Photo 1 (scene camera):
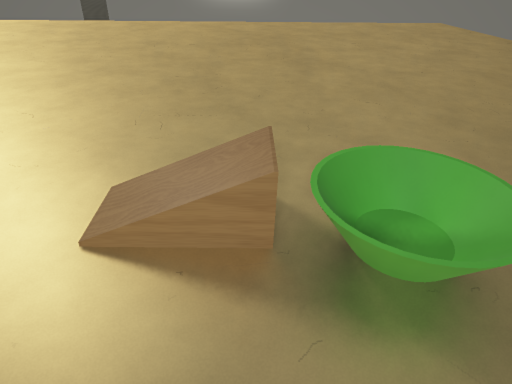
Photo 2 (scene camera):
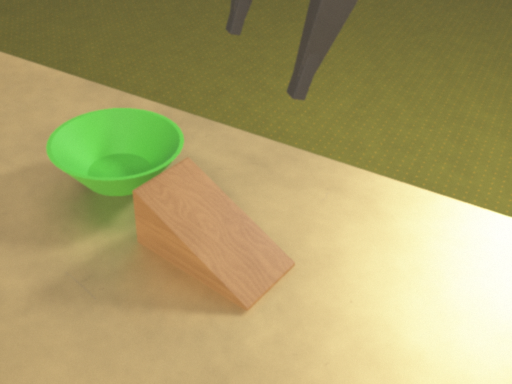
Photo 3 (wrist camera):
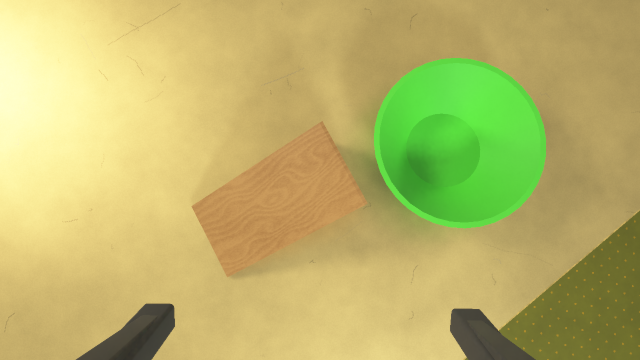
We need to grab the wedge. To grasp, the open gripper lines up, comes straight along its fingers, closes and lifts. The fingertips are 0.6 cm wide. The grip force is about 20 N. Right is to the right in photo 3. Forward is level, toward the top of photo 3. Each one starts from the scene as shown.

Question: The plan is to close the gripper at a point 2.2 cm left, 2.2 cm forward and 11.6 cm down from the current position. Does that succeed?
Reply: No

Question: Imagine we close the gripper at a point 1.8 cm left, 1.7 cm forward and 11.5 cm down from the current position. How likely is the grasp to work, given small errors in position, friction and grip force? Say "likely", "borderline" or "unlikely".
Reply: unlikely

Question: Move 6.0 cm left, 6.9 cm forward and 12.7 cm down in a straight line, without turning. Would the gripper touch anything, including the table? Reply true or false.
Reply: true

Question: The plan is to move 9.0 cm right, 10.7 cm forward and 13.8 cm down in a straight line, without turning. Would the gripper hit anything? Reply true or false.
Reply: true
